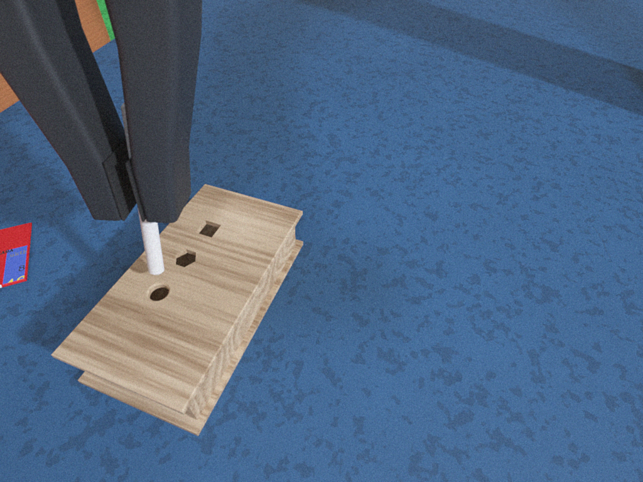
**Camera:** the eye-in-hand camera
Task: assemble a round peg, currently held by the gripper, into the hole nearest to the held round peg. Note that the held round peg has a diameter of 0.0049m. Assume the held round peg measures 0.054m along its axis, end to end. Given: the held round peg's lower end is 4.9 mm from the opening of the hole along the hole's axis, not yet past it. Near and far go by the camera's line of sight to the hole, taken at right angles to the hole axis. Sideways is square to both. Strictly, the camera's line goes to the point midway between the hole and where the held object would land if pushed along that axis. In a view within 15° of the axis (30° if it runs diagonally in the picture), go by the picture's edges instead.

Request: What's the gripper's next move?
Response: Swing the round peg's rear end 13° left and 17° towards the camera, pivoting on its tip. Move the round peg 0.0021 m left and 0.0036 m towards the camera. Then push it straight in.
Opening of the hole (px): [158, 291]
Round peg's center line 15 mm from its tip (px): [150, 231]
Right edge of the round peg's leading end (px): [161, 271]
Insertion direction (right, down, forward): [-0.01, 0.68, 0.74]
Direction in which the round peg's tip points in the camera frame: [-0.04, 0.90, 0.44]
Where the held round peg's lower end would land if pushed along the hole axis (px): [160, 281]
